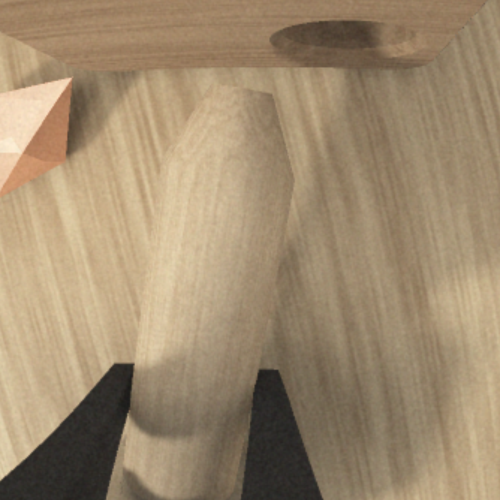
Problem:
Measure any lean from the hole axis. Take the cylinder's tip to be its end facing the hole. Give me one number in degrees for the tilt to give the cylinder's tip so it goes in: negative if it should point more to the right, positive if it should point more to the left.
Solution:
+9°
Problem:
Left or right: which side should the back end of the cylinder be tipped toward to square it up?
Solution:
Right
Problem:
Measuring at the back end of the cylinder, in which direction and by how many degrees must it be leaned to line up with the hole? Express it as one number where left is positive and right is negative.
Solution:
-9°
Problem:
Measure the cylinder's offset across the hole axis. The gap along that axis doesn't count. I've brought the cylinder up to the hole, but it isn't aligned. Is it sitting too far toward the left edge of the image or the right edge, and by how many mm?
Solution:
The left edge, 20.4 mm
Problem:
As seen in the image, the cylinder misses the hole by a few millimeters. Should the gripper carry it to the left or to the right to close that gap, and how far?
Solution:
To the right, 20.4 mm
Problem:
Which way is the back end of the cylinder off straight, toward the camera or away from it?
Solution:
Away from the camera, by 7°.
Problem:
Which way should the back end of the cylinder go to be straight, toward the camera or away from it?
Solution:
Toward the camera, by 7°.
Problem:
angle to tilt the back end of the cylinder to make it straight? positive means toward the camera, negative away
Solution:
+7°
